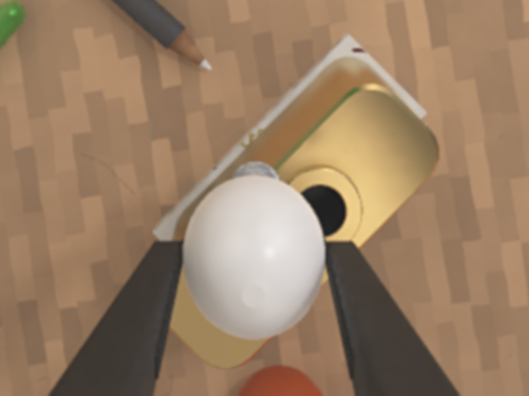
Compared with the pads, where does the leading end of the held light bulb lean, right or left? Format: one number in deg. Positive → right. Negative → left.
+1
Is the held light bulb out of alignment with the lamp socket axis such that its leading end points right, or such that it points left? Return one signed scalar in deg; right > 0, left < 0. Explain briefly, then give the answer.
Leading end at [255, 186]
50 mm back along its center line: [253, 280]
If it were straight, that would be at [255, 283]
The difference has a component of 1.6 px left
At about 4.31 px/mm, that's 1.6 / 4.31 = 0.4 mm
Its back end leans asin(0.4 / 50) = 0° that way
Answer: 0
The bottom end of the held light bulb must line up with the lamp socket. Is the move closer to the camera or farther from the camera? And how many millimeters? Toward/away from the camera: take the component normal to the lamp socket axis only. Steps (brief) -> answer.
Leading end at [255, 186], lamp socket at [320, 211]
Gap along the axis ≈ 1.6 mm
Pushed straight in, it lands at [255, 184]
Its miss has a component of 34.5 px closer to the camera
Scale that way ≈ 3.1 px/mm
Offset = 34.5 / 3.1 = 11.1 mm
Answer: farther, 11.1 mm
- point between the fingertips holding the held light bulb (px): [253, 247]
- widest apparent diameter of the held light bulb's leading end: 48 px
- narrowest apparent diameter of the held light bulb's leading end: 48 px
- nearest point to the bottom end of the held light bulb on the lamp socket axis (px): [320, 213]
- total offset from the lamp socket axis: 22.7 mm
